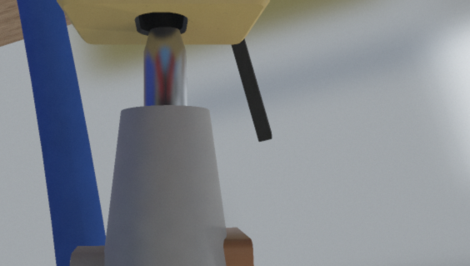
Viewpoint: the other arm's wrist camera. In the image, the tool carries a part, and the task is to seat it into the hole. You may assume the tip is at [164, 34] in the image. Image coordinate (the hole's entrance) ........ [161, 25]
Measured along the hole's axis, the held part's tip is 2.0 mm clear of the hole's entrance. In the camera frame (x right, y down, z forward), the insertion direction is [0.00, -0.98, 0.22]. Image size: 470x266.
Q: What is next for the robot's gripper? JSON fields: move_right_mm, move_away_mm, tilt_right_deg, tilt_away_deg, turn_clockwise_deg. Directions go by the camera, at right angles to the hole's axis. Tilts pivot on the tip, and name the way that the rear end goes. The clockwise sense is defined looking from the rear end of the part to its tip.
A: {"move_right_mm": -0.8, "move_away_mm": -1.9, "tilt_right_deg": 0, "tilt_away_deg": 0, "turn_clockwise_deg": -1}
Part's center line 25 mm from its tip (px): [165, 127]
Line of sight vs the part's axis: 75°
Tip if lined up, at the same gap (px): [161, 32]
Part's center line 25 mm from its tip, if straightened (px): [164, 127]
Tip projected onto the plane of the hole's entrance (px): [164, 27]
